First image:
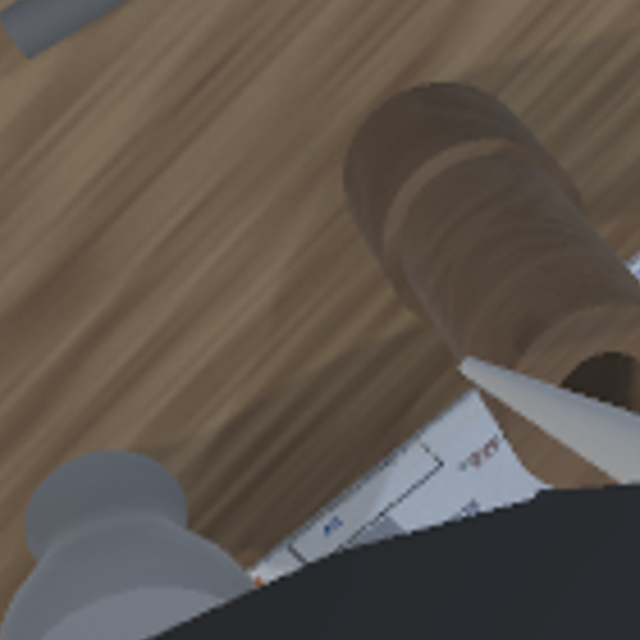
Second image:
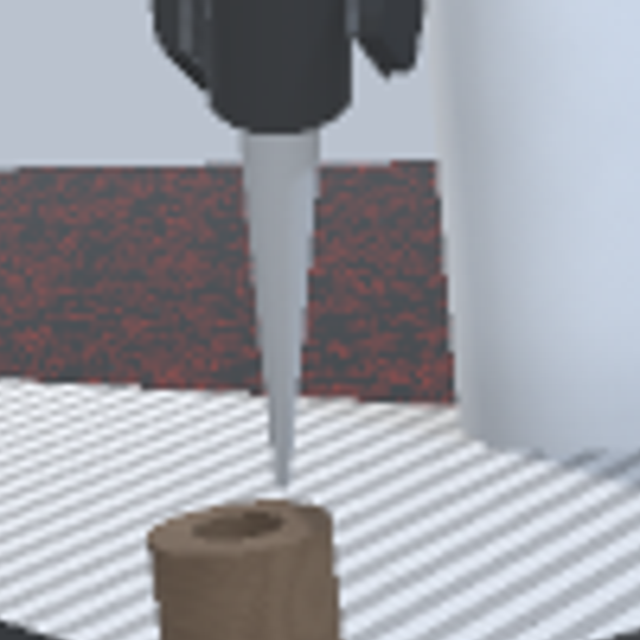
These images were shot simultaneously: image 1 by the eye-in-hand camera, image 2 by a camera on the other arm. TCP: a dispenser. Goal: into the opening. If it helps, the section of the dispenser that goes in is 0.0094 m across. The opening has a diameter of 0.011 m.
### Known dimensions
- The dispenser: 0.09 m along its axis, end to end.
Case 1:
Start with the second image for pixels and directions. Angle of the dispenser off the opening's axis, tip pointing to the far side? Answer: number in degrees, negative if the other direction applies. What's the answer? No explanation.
18
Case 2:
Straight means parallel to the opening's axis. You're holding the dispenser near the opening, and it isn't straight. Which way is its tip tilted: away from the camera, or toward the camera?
away
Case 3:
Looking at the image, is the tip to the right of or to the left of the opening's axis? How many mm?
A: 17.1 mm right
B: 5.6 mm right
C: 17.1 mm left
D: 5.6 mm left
B
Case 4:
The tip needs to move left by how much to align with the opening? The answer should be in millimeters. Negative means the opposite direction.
5.6
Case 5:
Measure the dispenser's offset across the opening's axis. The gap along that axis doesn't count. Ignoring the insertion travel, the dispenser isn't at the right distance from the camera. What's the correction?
Bring it closer to the camera.
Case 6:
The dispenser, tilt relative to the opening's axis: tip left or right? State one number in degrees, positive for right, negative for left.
-5
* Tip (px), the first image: (468, 366)
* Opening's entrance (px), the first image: (606, 401)
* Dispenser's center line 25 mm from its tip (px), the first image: (613, 439)
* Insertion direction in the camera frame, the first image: [-0.39, -0.34, 0.85]
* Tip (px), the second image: (282, 484)
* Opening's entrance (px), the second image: (239, 526)
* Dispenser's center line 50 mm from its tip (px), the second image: (279, 96)
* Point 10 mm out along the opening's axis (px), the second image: (229, 443)
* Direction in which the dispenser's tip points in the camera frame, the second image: [0.04, 0.78, 0.63]
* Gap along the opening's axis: 0.4 mm
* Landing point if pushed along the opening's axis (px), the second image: (282, 488)
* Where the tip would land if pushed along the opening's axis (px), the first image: (467, 364)
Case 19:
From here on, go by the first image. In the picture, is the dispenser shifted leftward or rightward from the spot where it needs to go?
It's shifted leftward.
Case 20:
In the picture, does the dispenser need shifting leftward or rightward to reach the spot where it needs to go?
It needs shifting rightward.
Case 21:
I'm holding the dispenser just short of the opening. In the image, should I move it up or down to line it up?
down
